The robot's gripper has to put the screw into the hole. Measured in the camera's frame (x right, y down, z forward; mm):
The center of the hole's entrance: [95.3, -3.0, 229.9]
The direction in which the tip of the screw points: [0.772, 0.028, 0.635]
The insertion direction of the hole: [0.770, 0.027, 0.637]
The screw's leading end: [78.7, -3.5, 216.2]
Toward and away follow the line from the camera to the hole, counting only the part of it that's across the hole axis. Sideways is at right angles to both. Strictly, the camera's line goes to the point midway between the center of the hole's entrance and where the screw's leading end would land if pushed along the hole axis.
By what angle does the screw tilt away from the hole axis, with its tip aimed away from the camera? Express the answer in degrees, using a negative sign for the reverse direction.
0

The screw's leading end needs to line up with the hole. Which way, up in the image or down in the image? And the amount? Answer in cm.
0.01 cm up

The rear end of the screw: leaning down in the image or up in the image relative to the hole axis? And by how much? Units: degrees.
0°
